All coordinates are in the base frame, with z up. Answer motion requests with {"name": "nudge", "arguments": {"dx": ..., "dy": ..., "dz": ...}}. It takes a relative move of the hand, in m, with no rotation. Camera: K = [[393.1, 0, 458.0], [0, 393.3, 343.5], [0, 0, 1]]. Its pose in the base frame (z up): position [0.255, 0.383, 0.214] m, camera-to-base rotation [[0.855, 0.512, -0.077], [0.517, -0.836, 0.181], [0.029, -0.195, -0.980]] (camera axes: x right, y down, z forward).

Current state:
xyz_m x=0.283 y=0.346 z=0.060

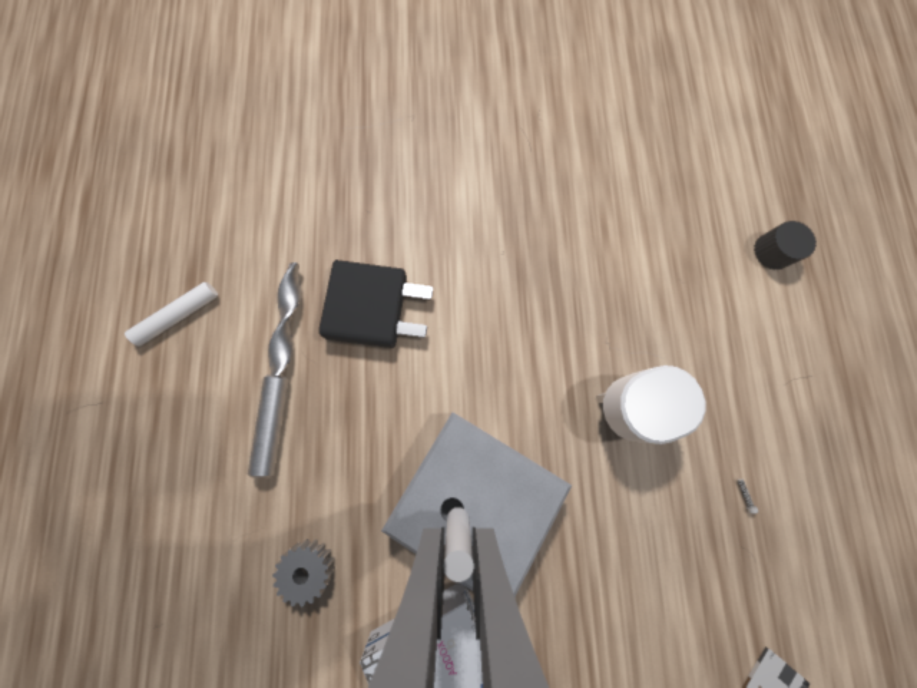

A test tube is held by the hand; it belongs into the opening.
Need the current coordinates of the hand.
x=0.283 y=0.346 z=0.060
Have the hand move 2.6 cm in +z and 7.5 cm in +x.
{"name": "nudge", "arguments": {"dx": 0.075, "dy": 0.000, "dz": 0.026}}
